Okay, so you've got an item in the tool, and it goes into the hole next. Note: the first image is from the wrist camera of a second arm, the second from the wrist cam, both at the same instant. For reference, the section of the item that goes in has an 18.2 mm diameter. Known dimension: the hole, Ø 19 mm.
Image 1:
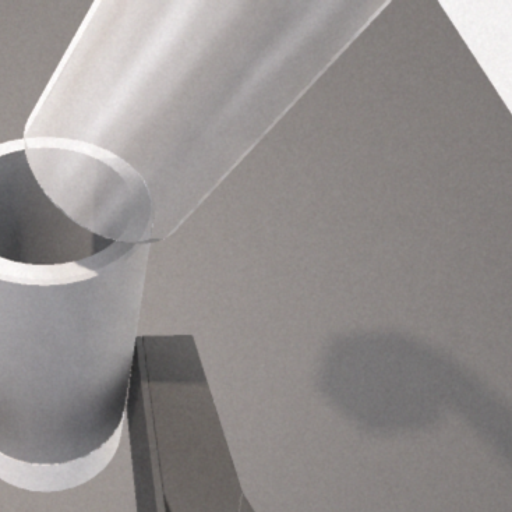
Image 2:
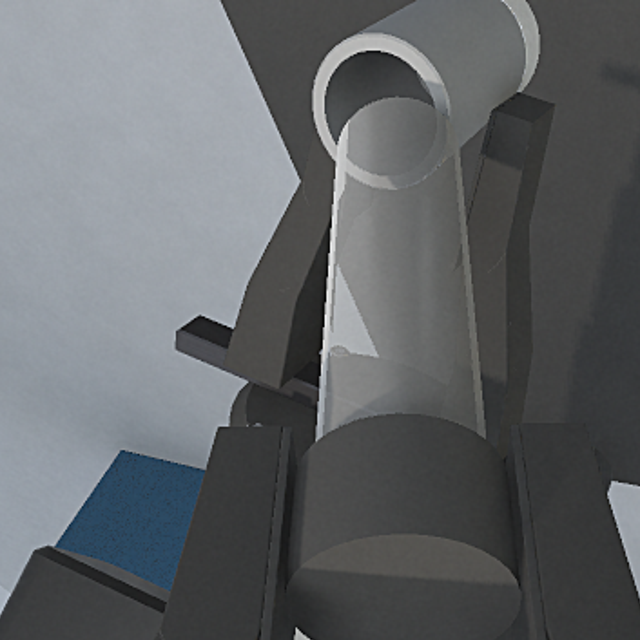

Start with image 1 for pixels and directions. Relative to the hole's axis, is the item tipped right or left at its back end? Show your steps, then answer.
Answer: Tip at [103, 174]
10 mm back along its center line: [158, 99]
If it were straight, that would be at [110, 83]
The difference has a component of 49.0 px right
At about 11.35 px/mm, that's 49.0 / 11.35 = 4.3 mm
Its back end leans asin(4.3 / 10) = 25° that way, so its tip points left
Answer: right
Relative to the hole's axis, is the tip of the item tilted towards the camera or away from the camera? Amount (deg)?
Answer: away, 5 deg
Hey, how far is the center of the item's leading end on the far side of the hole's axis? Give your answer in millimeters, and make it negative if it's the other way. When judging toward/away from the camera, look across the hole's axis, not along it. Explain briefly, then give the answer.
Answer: Image 1: tip at [103, 174], hole at [44, 201]
Image 2: tip at [398, 151], hole at [379, 115]
Let g be the gap along the axis, d the offset away from image 1's camera, and s the offset to the right in image 1
s ≈ 6.0 mm
In image 1 it looks 2.6 mm out along the axis: 0.76 g + 0.65 d - 0.03 s = 2.6
In image 2 it looks 0.5 mm out along the axis: 0.5 g - 0.67 d - 0.55 s = 0.5
Solving: g = 5.2 mm, d = -1.8 mm
Answer: -1.8
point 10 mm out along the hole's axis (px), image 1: [43, 121]
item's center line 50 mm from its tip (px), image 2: [400, 383]
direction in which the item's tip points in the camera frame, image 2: [0.00, -0.75, 0.67]
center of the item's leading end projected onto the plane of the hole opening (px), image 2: [411, 140]
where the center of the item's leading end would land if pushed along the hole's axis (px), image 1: [100, 214]
